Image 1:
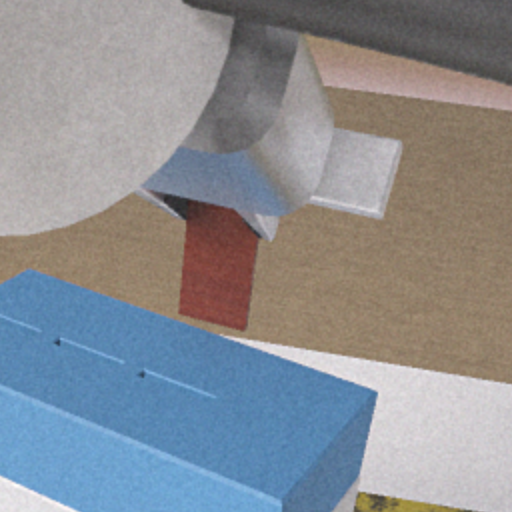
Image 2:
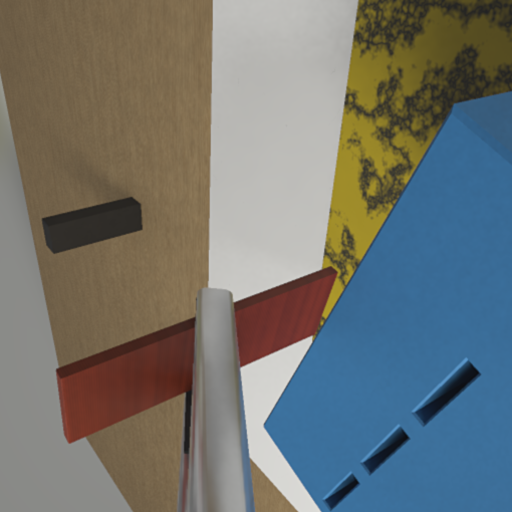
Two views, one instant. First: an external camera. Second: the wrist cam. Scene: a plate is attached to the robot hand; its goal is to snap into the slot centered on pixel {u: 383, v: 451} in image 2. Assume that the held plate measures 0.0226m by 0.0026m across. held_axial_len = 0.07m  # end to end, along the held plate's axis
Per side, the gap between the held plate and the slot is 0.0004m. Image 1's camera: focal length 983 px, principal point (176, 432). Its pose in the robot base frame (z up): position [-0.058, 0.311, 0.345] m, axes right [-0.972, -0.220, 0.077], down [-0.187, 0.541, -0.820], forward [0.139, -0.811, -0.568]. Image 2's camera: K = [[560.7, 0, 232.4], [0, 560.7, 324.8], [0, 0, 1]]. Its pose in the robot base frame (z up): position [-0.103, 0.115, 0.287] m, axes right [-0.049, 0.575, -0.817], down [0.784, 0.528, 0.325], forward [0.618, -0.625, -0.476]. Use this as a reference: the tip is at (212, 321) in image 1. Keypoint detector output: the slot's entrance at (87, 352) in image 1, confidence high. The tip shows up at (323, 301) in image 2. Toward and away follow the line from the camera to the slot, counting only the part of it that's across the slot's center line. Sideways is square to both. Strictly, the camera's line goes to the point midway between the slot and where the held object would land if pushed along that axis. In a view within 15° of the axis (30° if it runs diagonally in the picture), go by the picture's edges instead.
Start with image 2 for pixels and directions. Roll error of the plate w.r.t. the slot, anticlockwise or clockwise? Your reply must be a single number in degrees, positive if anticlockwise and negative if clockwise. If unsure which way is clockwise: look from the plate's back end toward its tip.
8
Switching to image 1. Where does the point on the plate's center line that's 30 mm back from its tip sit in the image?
(222, 233)
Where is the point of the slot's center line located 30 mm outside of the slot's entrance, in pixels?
(90, 260)
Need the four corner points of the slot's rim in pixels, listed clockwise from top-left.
(53, 342), (59, 337), (123, 362), (117, 366)
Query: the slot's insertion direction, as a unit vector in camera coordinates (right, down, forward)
[-0.08, 0.82, 0.57]
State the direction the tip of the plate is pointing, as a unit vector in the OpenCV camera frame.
[-0.08, 0.82, 0.57]
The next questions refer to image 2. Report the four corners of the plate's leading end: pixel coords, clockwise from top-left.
(331, 265), (338, 272), (315, 334), (309, 328)
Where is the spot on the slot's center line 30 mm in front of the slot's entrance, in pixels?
(297, 505)
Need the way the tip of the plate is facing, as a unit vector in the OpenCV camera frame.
[0.82, -0.33, 0.48]
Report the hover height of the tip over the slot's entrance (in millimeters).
2.5 mm
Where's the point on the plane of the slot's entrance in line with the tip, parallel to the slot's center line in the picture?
(330, 298)
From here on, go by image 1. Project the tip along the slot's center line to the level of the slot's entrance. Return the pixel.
(211, 328)
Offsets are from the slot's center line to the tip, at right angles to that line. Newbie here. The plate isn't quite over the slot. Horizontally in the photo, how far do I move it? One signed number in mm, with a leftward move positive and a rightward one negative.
+37.9 mm
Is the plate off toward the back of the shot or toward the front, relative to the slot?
Toward the back
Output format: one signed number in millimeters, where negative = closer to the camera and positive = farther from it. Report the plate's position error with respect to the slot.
20.7
